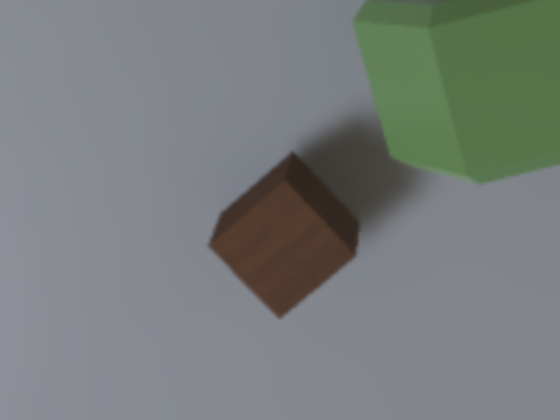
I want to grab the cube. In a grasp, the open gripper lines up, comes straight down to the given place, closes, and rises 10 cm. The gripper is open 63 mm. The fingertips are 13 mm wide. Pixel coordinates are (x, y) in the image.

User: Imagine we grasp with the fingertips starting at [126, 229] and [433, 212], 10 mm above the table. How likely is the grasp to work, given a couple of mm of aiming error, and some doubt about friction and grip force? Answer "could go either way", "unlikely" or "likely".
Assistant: likely
